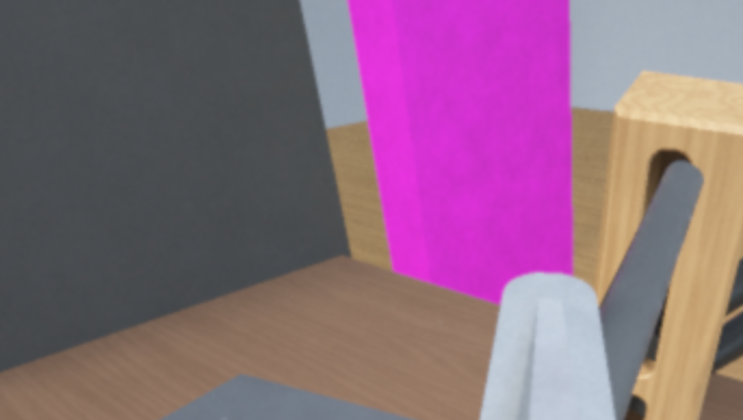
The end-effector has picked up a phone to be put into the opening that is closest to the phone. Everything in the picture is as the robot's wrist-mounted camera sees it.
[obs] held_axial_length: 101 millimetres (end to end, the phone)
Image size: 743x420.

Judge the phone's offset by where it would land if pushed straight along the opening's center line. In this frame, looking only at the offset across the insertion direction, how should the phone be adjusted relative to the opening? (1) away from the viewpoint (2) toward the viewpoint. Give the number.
1
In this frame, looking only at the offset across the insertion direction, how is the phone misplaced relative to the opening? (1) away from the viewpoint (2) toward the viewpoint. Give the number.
2
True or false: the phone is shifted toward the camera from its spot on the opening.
True
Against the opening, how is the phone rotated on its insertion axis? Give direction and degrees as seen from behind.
Clockwise 18°
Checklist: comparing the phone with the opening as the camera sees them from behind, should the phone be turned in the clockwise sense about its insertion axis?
No
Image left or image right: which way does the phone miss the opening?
Image left
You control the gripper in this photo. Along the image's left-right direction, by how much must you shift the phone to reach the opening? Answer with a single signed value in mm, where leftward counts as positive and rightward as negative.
-5.0 mm
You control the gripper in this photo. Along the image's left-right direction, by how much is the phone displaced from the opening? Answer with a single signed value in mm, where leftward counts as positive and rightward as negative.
+5.0 mm
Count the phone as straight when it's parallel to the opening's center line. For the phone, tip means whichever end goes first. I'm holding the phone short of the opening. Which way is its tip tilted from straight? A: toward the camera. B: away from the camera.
A
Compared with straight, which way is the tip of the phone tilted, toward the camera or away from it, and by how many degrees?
Toward the camera, 2°
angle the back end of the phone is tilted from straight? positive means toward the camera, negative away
-2°
